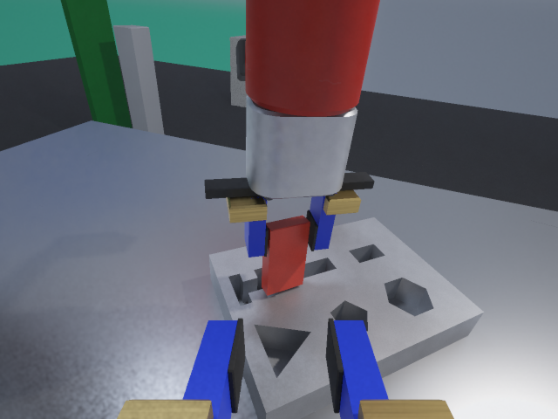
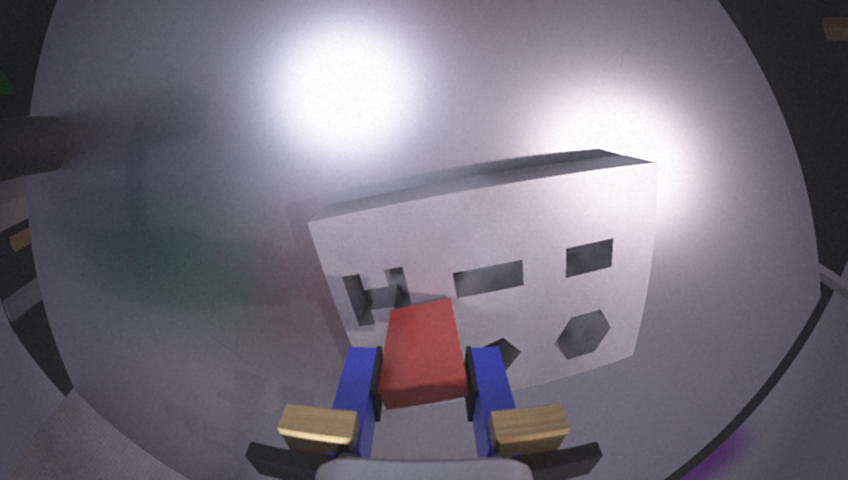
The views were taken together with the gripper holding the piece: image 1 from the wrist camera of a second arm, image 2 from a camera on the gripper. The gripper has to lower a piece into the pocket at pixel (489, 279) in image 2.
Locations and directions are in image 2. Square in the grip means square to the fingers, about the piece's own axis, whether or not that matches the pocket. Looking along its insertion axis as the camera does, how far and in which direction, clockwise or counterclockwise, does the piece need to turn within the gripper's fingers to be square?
It needs to turn 13° clockwise in the fingers.
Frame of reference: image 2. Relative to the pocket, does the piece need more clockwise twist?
Yes.
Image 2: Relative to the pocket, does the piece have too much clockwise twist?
No.
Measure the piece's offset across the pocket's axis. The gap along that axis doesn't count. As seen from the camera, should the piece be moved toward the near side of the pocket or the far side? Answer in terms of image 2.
near
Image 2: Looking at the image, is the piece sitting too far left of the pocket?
Yes
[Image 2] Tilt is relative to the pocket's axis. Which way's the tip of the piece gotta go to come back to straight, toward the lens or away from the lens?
Toward
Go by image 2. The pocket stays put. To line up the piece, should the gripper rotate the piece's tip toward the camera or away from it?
Rotate the tip 4° toward the camera.
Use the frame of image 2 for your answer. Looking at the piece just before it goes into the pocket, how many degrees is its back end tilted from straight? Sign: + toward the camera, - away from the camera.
+4°
